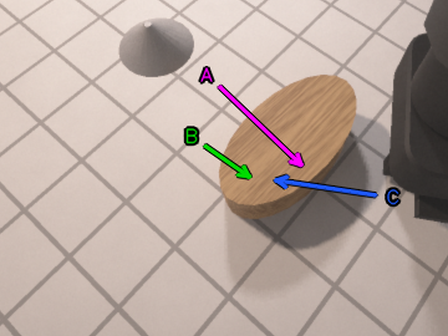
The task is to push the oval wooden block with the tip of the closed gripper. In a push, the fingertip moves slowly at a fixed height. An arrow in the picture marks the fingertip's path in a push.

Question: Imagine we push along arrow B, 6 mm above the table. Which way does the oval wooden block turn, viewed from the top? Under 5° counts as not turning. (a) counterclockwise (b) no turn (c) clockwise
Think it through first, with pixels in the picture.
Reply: The push goes from (205, 146) to (249, 176).
In the picture, it goes mostly right.
The center of mass is at (289, 145). Projected to the push's height, it's at (288, 152).
The push's line passes below the center of mass.
Pushing right, below the center of mass, turns it counterclockwise.
Answer: a
